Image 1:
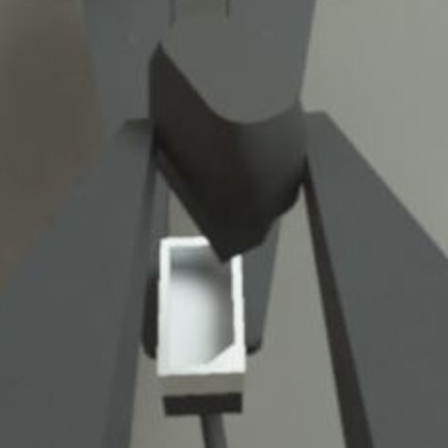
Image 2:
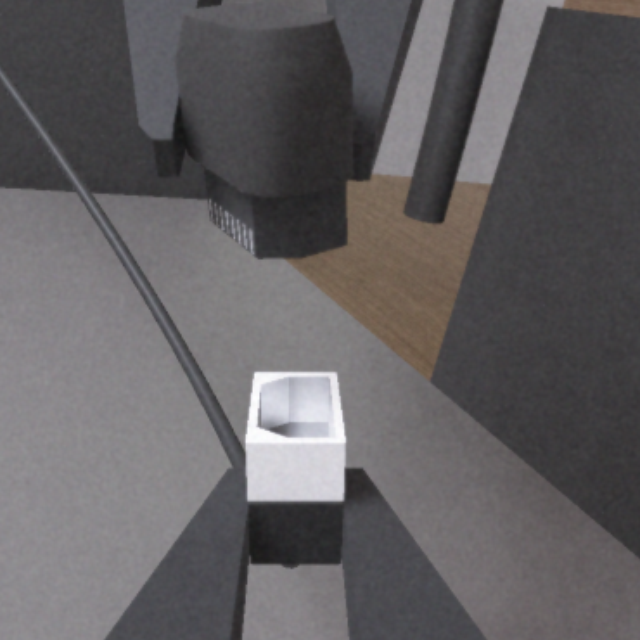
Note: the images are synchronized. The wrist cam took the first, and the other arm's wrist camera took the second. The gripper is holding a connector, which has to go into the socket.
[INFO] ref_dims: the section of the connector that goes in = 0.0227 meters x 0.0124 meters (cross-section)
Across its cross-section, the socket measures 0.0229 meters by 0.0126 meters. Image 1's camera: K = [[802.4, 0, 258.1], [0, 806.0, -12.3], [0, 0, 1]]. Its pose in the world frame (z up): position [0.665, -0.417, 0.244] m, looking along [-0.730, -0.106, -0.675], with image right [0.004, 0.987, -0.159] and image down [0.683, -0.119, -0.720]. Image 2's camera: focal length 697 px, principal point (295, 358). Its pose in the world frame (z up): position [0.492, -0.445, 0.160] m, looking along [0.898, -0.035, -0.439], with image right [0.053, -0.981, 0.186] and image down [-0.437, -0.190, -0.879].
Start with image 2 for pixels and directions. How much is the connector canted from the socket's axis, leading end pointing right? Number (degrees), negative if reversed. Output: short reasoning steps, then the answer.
Leading end at (270, 229)
20 mm back along its center line: (260, 88)
If it were straight, that would be at (268, 84)
The difference has a component of 7.4 px left
At about 7.46 px/mm, that's 7.4 / 7.46 = 1.0 mm
Its back end leans asin(1.0 / 20) = 3° that way, so its leading end points right
Final answer: +3
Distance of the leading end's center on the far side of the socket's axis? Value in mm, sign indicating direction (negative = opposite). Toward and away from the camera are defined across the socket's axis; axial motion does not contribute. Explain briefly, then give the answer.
Image 2: leading end at (270, 229), socket at (295, 404)
Image 1: leading end at (219, 197), socket at (200, 301)
Let g be the gap along the axis, d the offset away from image 2's camera, and s the offset to the right in image 2
s ≈ -3.8 mm
In image 2 it looks 25.7 mm out along the axis: 0.89 g + 0.46 d + 0.01 s = 25.7
In image 1 it looks 15.6 mm out along the axis: 0.4 g - 0.92 d + 0.02 s = 15.6
Solving: g = 30.8 mm, d = -3.6 mm
Final answer: -3.6
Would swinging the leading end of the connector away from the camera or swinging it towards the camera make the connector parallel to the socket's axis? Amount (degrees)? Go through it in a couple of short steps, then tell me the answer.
If it were straight, the connector would be seen about 77° from end-on
It's seen about 67° from end-on
Its back end leans 77 - 67 = 10° towards the camera, so its leading end points away from the camera
Final answer: Towards, 10°
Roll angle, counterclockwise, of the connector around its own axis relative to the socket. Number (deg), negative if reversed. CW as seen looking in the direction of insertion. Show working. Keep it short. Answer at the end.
Across its leading end, its midline runs from (232, 239) to (306, 220)
Matched to the socket, that would run from (228, 231) to (312, 228)
So it's rolled about 29° counterclockwise
Final answer: +29
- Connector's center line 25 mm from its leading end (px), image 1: (226, 83)
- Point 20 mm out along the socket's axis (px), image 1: (198, 251)
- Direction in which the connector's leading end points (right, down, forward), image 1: [-0.07, 0.82, 0.57]
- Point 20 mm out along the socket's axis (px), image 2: (295, 292)
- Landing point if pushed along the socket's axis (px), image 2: (273, 414)
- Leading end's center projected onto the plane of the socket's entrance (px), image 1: (220, 281)
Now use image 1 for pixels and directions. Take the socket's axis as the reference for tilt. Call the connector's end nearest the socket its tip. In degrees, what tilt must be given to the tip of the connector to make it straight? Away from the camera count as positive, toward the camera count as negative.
+10°
